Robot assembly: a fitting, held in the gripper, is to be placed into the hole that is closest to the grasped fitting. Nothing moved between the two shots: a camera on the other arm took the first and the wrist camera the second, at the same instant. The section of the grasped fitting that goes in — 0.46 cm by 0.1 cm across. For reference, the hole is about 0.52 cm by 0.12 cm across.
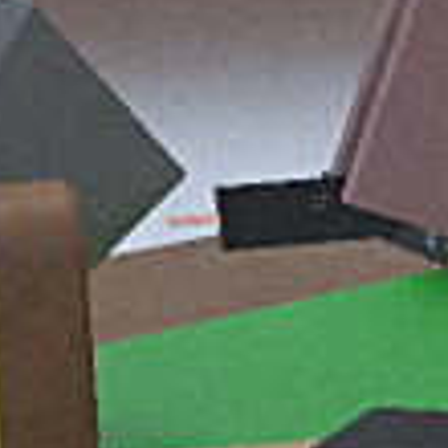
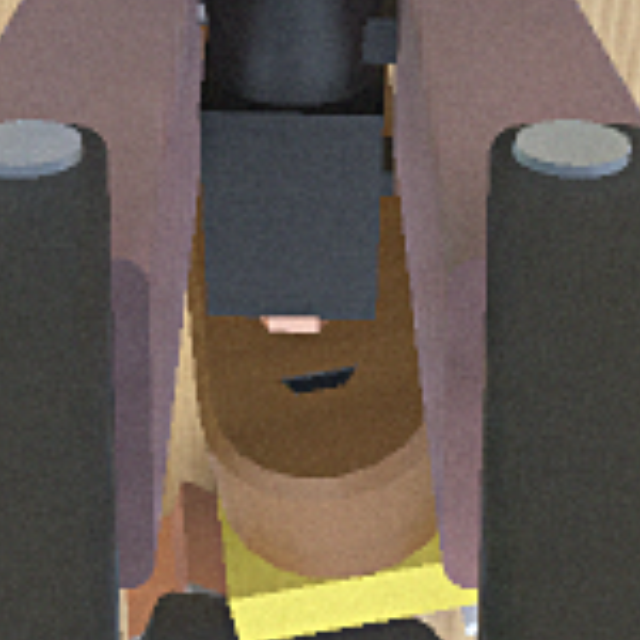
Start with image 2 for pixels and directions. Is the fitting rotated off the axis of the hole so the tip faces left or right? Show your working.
Tip at [293, 326]
20 mm back along its center line: [293, 115]
If it were straight, that would be at [251, 117]
The difference has a component of 41.6 px right
At about 16.61 px/mm, that's 41.6 / 16.61 = 2.5 mm
Its tail end leans asin(2.5 / 20) = 7° that way, so its tip points left
Final answer: left
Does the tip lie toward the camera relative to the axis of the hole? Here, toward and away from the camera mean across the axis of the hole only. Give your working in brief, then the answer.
Image 2: tip at [293, 326], hole at [319, 381]
Image 1: tip at [170, 222], hole at [77, 263]
Let g be the gap along the axis, d the offset away from image 2's camera, and s the offset to the right in image 2
s ≈ -1.0 mm
In image 2 it looks 3.8 mm out along the axis: 0.61 g + 0.79 d = 3.8
In image 1 it looks 10.4 mm out along the axis: 0.99 g - 0.03 d + 0.11 s = 10.4
Solving: g = 10.5 mm, d = -3.3 mm
Final answer: yes
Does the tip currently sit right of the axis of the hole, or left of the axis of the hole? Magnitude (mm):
left, 1.0 mm
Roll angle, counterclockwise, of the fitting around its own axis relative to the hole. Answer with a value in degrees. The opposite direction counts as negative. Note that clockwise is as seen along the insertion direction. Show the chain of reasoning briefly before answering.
Across its tip, its midline runs from [260, 325] to [326, 327]
Matched to the hole, that would run from [261, 329] to [326, 323]
So it's rolled about 9° clockwise
Final answer: -9
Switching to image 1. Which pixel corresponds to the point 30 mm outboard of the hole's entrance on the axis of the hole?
[349, 236]
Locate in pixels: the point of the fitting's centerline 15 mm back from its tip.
[308, 210]
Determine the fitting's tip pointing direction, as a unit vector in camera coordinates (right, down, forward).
[-0.99, 0.09, -0.10]
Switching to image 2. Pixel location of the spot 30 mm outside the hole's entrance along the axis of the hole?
[260, 82]
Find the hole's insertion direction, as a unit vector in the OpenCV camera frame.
[0.13, 0.77, 0.63]
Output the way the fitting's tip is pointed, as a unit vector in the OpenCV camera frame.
[0.00, 0.77, 0.63]
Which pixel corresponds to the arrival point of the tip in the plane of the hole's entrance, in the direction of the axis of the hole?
[313, 421]
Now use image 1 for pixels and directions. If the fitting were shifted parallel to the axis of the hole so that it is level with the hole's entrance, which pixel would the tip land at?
[74, 232]
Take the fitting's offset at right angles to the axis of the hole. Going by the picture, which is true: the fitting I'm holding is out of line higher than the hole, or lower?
higher
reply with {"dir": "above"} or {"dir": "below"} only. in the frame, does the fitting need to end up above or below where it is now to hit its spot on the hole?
{"dir": "below"}
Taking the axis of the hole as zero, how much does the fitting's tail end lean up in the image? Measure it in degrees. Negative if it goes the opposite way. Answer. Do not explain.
0
